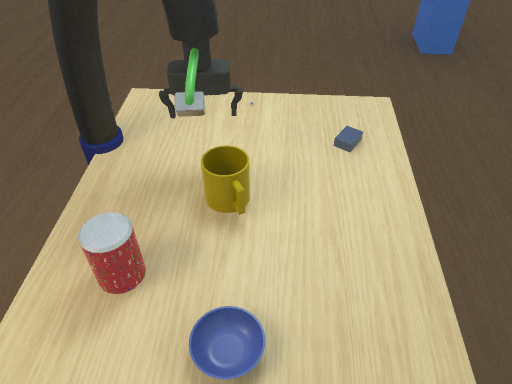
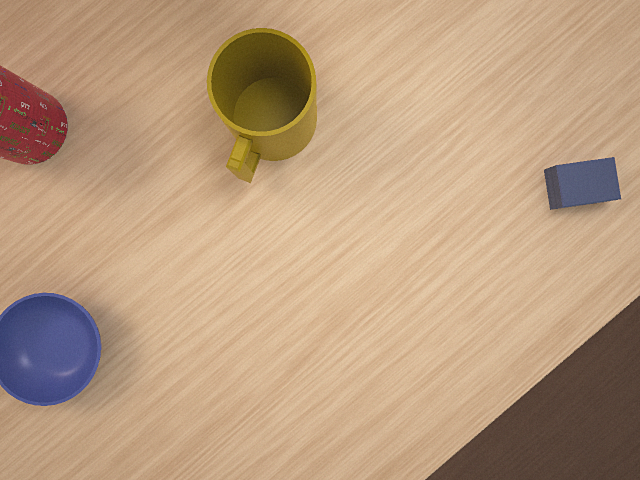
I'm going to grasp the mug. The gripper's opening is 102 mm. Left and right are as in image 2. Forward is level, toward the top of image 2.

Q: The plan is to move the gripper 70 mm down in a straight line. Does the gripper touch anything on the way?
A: No.
